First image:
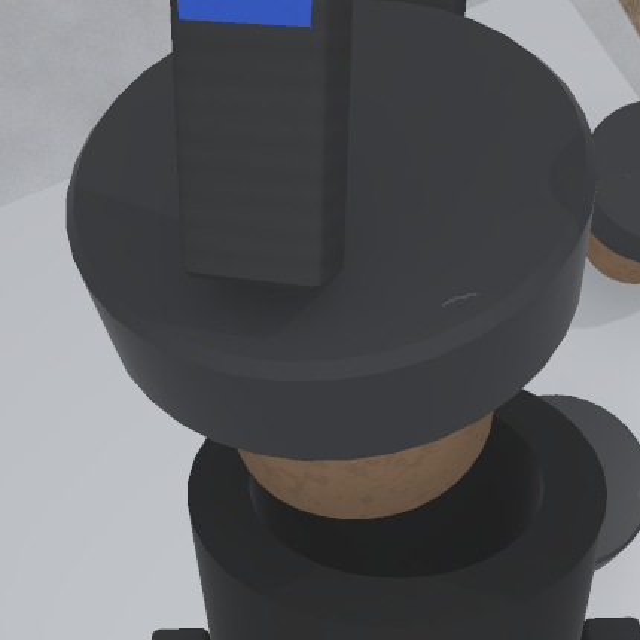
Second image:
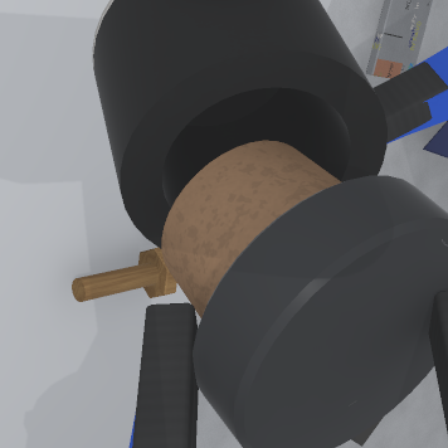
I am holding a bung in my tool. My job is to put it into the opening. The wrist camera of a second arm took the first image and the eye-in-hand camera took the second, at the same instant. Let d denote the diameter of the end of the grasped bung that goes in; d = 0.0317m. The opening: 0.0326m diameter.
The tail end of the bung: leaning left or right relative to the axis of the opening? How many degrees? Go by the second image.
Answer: Right, 19 degrees
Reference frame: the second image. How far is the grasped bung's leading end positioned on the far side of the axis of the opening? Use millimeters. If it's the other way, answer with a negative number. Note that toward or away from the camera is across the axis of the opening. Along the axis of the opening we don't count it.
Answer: +4.2
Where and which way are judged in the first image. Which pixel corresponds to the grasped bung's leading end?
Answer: [361, 406]
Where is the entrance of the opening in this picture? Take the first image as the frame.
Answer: [396, 474]
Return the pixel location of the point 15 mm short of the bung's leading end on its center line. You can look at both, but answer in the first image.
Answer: [348, 316]
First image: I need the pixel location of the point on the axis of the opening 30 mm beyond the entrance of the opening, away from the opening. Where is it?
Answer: [398, 216]
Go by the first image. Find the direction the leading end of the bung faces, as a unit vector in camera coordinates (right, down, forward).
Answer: [0.09, 0.48, 0.87]
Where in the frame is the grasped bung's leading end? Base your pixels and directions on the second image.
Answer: [239, 216]
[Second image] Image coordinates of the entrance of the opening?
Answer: [258, 168]
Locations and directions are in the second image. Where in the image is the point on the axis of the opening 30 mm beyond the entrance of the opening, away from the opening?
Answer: [312, 301]
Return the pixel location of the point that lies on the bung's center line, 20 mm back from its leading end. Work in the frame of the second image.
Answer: [310, 289]
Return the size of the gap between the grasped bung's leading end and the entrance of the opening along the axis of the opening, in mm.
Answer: 4.9 mm
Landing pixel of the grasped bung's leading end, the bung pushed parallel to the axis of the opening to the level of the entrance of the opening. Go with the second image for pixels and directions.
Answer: [232, 196]
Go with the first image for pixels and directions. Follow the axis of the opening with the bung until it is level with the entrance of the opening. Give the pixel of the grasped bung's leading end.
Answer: [362, 441]
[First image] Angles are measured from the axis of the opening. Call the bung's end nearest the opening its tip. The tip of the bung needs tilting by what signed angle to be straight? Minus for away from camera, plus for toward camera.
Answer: +18°
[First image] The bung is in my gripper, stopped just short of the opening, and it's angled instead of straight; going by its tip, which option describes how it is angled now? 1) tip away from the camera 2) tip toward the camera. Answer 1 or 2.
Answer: 1
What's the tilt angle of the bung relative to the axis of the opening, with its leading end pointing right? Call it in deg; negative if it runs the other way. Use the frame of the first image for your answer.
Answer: +4
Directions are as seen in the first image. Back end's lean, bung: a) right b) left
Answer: b
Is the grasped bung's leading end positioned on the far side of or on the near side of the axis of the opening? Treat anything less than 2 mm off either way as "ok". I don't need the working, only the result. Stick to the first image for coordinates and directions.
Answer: Far side
